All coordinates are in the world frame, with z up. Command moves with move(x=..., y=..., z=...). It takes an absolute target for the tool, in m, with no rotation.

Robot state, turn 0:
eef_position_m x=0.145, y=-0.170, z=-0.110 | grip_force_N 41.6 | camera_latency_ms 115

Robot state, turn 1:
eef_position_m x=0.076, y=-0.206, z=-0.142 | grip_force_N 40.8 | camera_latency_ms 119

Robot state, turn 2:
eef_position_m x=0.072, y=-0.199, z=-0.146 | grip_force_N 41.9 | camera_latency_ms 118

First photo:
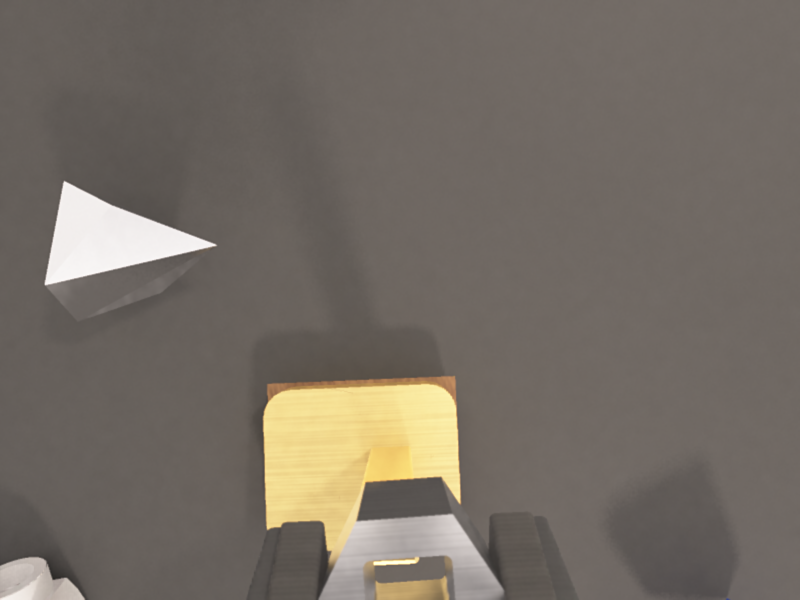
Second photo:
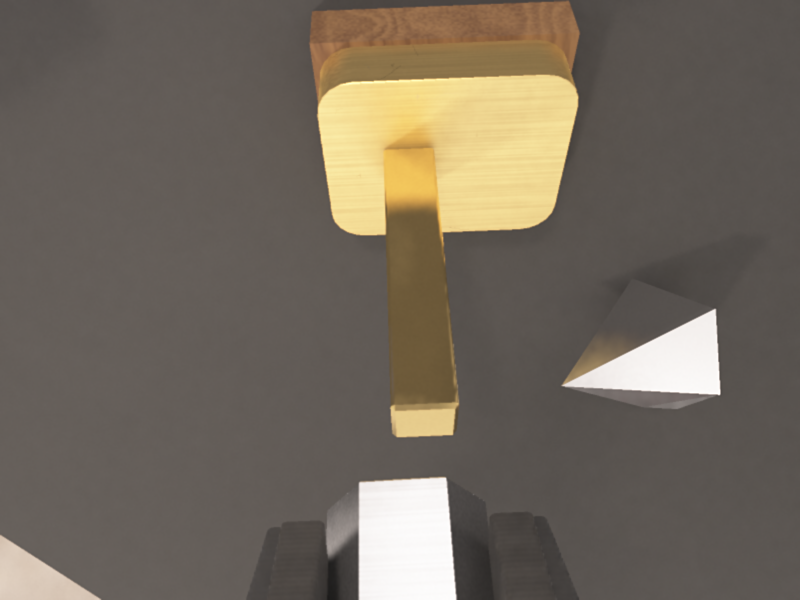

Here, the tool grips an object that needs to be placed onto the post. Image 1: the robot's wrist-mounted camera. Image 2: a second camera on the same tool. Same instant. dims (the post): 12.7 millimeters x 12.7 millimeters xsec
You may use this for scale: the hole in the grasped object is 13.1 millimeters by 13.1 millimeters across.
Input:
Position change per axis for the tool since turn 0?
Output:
x=-0.073, y=-0.029, z=-0.036

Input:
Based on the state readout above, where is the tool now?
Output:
x=0.072, y=-0.199, z=-0.146
